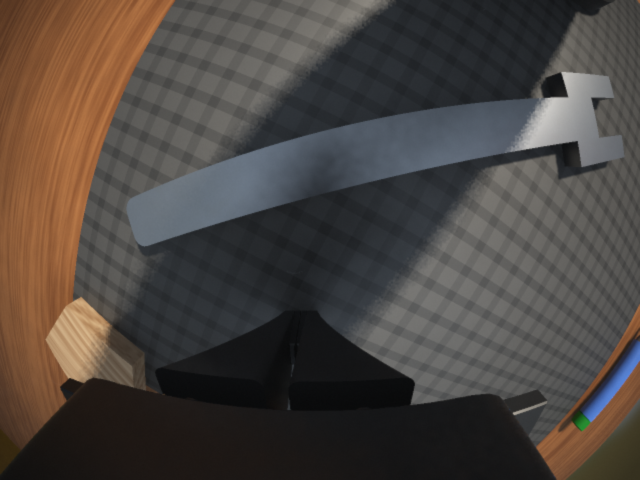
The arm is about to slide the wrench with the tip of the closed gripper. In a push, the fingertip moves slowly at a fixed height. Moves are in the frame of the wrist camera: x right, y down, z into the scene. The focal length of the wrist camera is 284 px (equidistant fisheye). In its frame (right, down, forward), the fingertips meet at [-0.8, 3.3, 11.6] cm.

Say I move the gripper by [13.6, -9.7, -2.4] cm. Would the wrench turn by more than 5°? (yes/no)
yes

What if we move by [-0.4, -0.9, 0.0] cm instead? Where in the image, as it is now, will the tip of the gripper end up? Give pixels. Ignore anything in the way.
[292, 299]
